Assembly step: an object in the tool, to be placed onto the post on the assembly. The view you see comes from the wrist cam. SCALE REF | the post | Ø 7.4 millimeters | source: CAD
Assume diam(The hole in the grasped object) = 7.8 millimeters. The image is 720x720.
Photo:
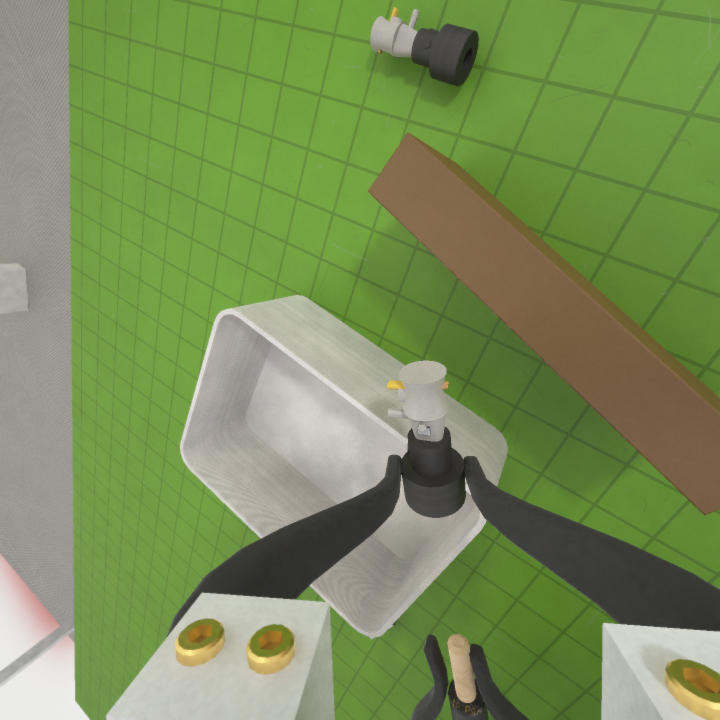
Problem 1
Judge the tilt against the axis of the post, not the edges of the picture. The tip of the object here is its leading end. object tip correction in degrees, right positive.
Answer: 2.5
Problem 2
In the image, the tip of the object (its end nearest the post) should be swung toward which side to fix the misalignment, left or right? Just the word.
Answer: right
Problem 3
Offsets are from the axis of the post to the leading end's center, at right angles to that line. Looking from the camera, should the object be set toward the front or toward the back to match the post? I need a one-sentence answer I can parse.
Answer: It should be set toward the front.
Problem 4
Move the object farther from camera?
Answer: No
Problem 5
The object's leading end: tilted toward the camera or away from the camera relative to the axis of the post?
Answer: away
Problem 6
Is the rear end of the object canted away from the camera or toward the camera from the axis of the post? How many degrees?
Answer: toward, 7.3°
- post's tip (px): [457, 641]
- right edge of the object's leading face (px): [465, 491]
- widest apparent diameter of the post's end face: 14 px
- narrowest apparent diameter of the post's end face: 12 px
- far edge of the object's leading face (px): [431, 472]
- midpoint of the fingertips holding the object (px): [432, 463]
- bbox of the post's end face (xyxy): [451, 635, 464, 647]
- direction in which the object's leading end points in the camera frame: [0.16, 0.89, 0.43]
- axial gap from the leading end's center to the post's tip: 61.5 mm
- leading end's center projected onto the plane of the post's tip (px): [457, 634]
